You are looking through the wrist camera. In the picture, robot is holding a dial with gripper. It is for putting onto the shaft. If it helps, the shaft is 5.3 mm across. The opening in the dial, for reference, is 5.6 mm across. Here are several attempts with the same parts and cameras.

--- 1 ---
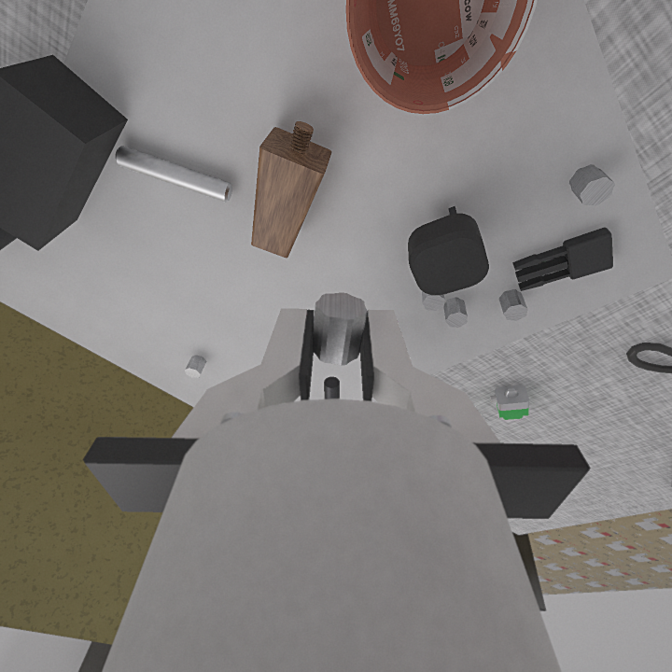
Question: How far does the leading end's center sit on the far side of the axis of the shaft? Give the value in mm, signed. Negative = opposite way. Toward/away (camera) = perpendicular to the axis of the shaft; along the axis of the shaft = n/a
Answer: 3
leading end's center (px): [335, 350]
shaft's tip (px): [331, 382]
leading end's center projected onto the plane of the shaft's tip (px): [335, 376]

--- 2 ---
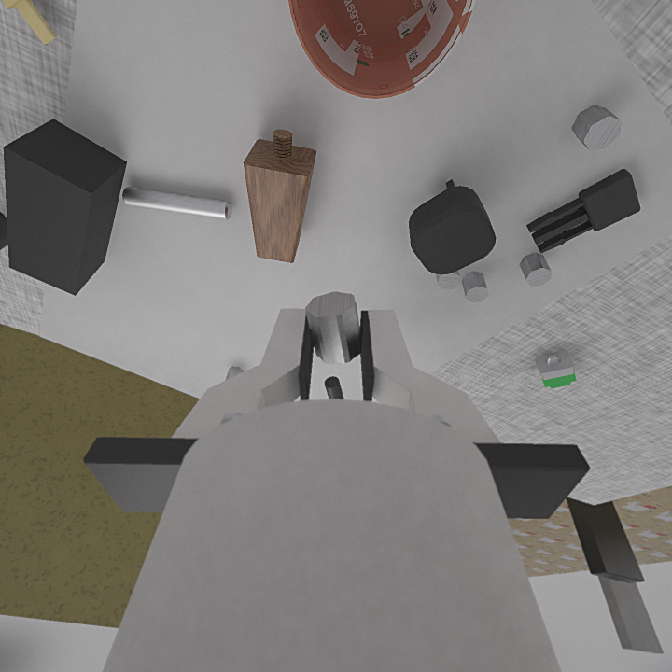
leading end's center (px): [339, 350]
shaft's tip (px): [331, 382]
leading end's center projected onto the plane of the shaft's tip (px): [346, 378]

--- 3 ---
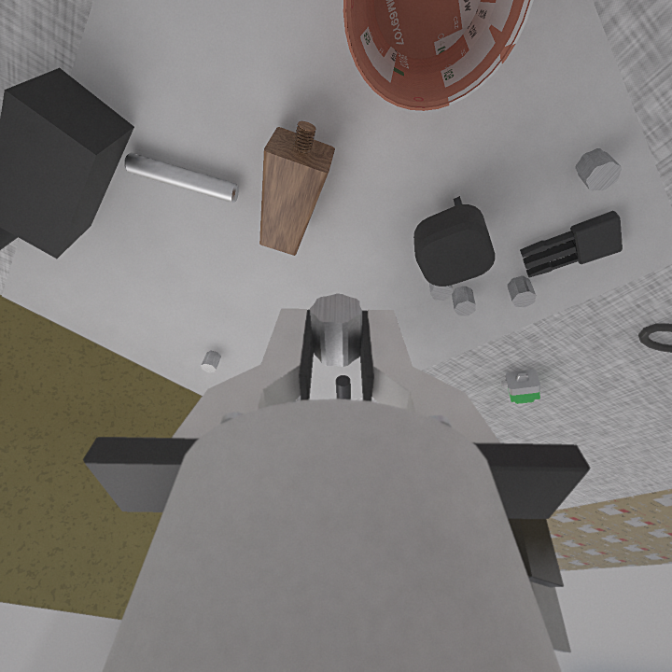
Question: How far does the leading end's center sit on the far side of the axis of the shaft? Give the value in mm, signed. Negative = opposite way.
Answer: -1
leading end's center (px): [337, 351]
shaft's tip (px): [343, 380]
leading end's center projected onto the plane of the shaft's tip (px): [339, 383]

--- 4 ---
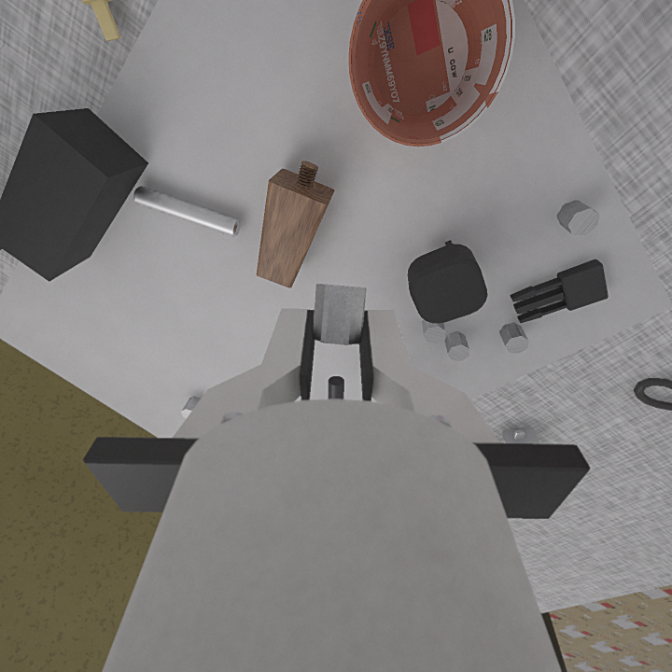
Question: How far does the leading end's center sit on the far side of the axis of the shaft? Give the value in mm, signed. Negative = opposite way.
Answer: 1
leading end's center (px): [336, 340]
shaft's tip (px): [336, 380]
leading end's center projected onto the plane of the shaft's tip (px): [336, 378]

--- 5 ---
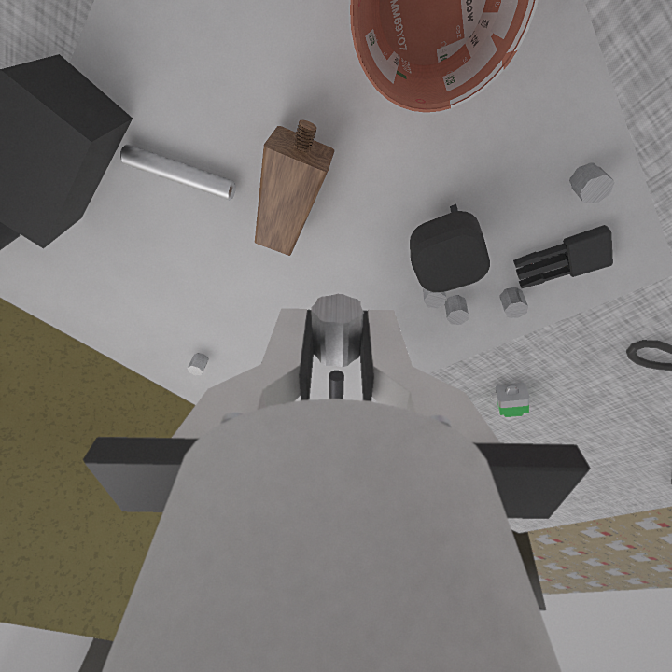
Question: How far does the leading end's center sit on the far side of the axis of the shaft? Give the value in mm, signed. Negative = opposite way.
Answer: 0
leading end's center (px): [336, 351]
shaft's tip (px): [336, 375]
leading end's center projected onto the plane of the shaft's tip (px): [336, 375]

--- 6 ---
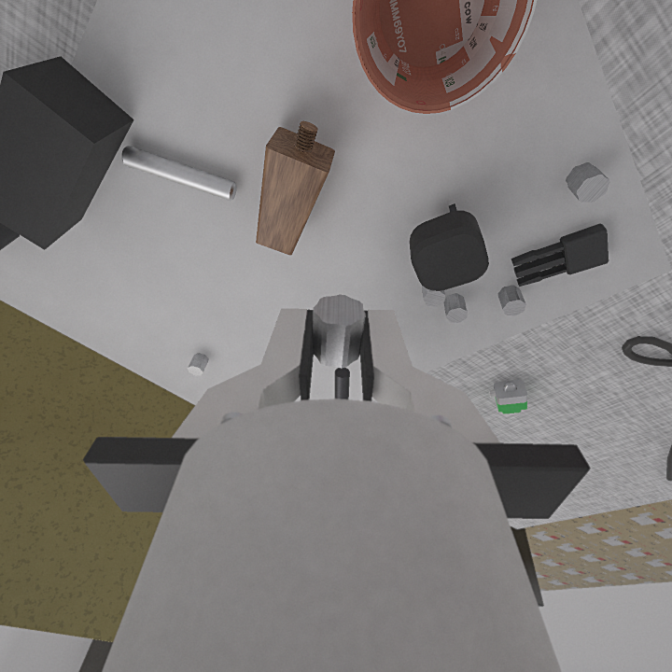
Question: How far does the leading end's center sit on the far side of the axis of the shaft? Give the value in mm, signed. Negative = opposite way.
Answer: -2
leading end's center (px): [336, 351]
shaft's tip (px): [342, 372]
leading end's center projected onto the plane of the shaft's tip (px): [335, 376]

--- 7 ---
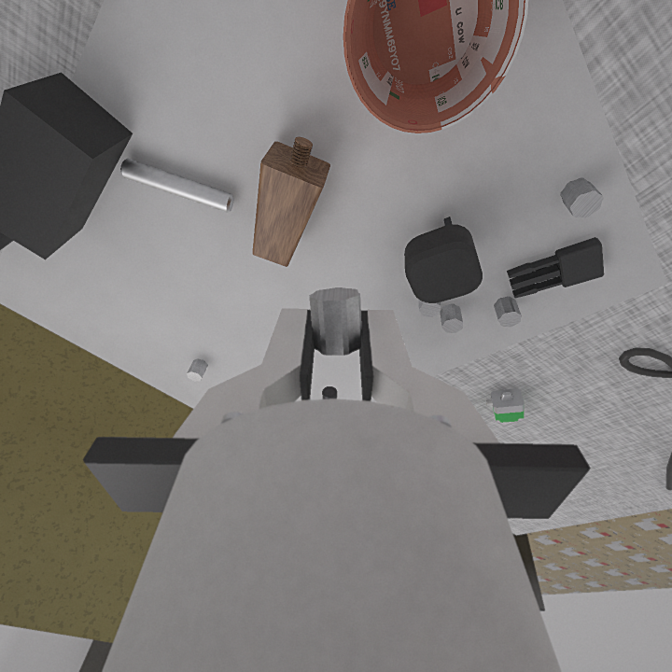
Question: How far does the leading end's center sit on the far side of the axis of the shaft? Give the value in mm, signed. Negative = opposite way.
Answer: 0
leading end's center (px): [338, 346]
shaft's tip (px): [329, 391]
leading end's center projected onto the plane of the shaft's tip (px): [337, 392]

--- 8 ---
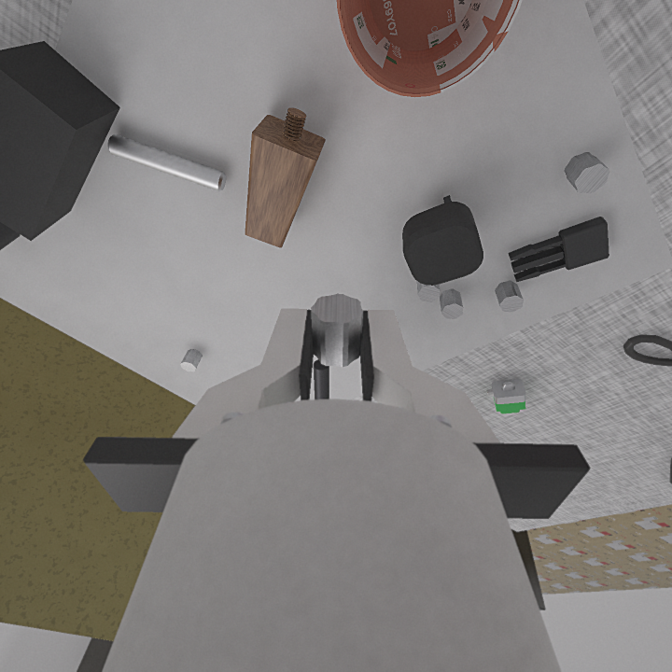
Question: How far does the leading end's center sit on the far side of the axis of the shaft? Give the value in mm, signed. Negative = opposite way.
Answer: 0
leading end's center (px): [336, 351]
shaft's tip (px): [321, 364]
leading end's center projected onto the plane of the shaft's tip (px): [336, 364]
